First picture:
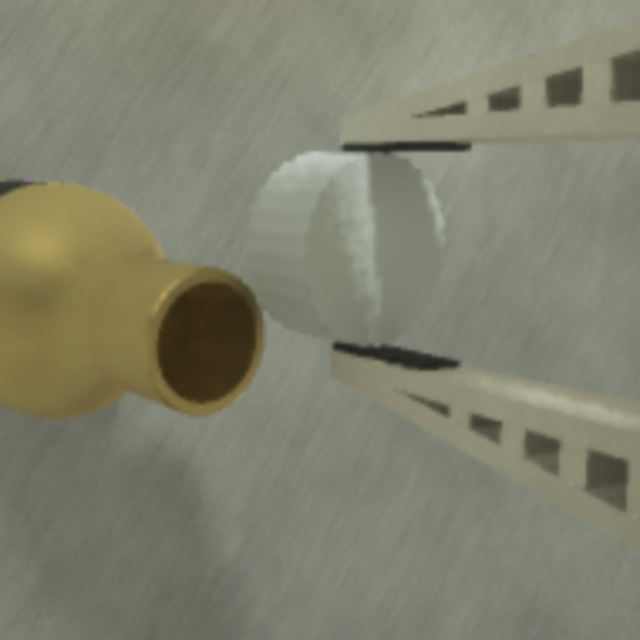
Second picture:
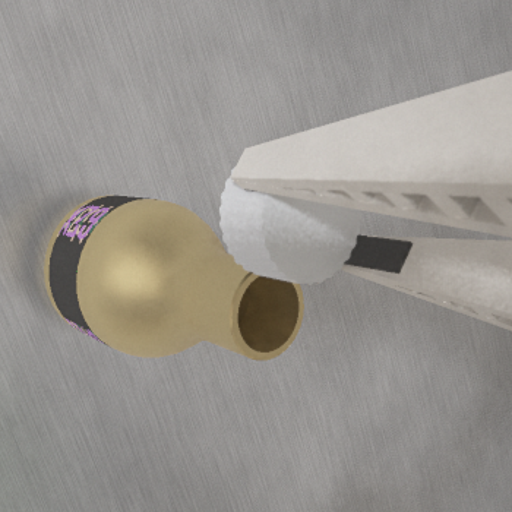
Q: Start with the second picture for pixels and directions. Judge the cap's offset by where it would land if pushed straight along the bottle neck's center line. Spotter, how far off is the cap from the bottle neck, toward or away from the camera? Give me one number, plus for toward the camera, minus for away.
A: +8.0 mm
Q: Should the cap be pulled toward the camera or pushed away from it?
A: pushed
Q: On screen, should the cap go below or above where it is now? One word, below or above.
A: below
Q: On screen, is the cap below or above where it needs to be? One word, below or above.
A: above
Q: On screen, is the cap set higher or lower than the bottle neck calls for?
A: higher
